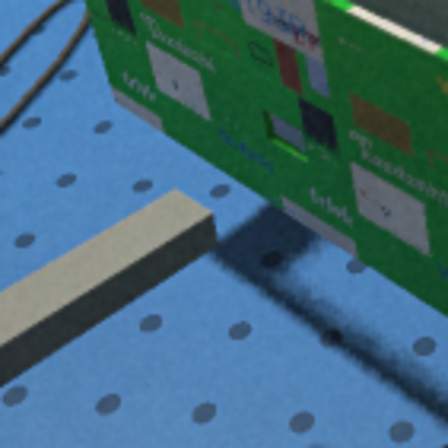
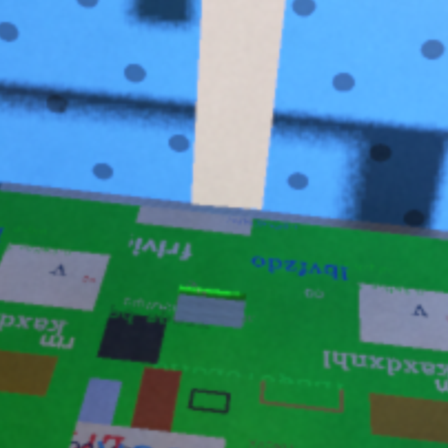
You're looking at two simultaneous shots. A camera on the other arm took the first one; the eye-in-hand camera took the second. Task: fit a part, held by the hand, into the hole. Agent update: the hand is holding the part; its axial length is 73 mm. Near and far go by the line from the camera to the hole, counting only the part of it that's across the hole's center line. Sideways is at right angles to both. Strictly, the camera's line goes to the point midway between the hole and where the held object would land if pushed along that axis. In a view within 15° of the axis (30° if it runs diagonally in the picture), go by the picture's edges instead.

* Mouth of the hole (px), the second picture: [210, 306]
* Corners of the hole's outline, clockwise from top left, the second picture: [179, 286], [246, 293], [242, 328], [172, 320]
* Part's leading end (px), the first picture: [197, 216]
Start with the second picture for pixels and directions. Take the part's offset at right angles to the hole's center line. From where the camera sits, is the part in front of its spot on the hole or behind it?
behind
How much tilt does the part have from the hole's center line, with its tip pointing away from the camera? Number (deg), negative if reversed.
5
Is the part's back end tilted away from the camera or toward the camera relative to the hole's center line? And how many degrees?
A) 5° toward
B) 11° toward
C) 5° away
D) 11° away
A
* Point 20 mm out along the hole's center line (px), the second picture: [218, 203]
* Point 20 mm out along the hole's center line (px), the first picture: [188, 202]
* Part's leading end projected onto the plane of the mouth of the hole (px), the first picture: [284, 153]
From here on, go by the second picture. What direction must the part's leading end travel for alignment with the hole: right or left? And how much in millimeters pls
Left, 1.3 mm
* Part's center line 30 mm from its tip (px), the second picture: [242, 20]
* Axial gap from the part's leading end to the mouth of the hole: 18.7 mm
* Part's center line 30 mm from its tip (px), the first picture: [25, 323]
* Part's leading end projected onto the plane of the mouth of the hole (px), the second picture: [220, 284]
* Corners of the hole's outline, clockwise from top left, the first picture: [261, 108], [301, 131], [307, 162], [267, 138]
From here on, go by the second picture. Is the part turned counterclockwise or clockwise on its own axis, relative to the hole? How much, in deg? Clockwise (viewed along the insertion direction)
Counterclockwise, 3°
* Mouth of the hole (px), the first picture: [284, 135]
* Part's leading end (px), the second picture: [228, 190]
